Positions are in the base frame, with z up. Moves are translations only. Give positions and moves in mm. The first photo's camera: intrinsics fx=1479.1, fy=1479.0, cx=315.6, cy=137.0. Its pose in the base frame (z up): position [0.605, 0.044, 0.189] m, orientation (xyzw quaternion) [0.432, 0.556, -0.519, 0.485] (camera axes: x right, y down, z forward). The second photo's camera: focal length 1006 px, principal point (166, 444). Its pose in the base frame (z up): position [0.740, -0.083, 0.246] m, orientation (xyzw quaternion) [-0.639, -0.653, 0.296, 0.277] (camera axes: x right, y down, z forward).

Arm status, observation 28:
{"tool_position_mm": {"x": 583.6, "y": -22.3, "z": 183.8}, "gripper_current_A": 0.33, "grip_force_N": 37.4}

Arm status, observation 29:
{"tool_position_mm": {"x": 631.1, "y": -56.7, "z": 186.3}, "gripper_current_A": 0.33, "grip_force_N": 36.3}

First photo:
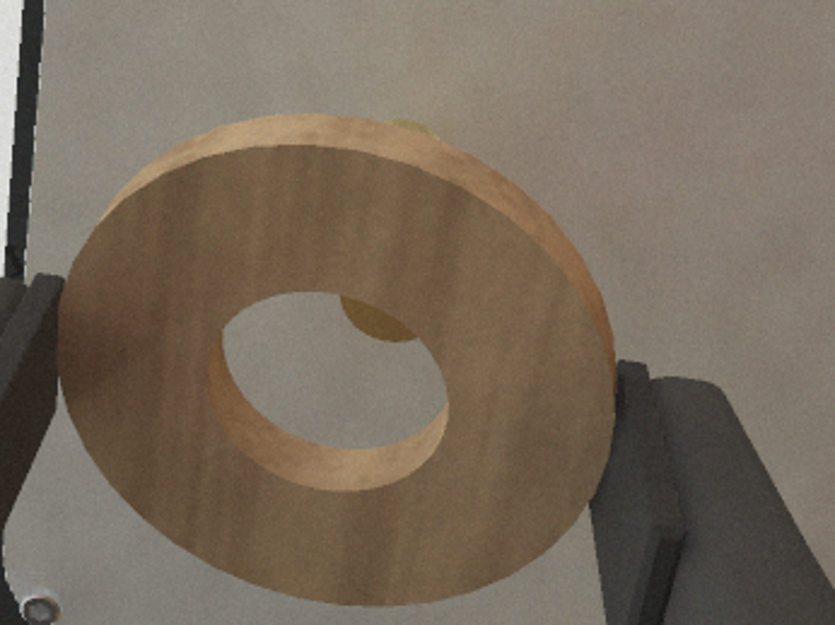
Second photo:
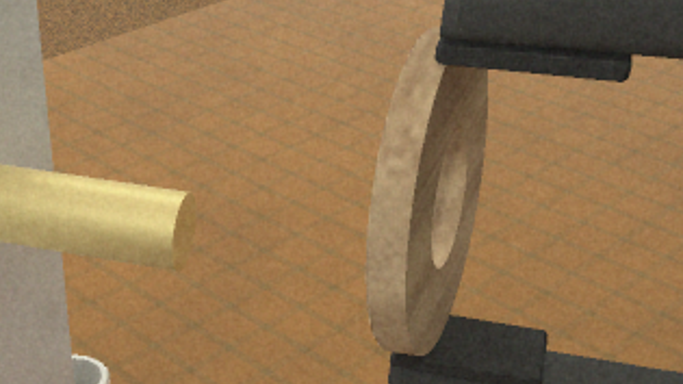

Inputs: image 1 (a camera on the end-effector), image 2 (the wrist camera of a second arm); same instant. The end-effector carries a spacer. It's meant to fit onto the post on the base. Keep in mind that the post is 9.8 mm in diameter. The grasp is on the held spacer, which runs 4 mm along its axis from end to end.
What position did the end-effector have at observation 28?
{"x": 583.6, "y": -22.3, "z": 183.8}
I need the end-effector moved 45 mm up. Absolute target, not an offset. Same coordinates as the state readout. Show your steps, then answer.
Now at {"x": 631.1, "y": -56.7, "z": 186.3}
Move by {"x": 0.0, "y": 0.0, "z": 45.0}
x: 631.1 + 0.0 = 631.1
y: -56.7 + 0.0 = -56.7
z: 186.3 + 45.0 = 231.3
Answer: {"x": 631.1, "y": -56.7, "z": 231.3}
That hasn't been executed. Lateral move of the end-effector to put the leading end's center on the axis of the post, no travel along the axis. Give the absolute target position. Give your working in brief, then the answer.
Now at {"x": 631.1, "y": -56.7, "z": 186.3}
Move by {"x": 8.0, "y": -2.4, "z": -4.9}
x: 631.1 + 8.0 = 639.1
y: -56.7 - 2.4 = -59.1
z: 186.3 - 4.9 = 181.4
Answer: {"x": 639.1, "y": -59.1, "z": 181.4}
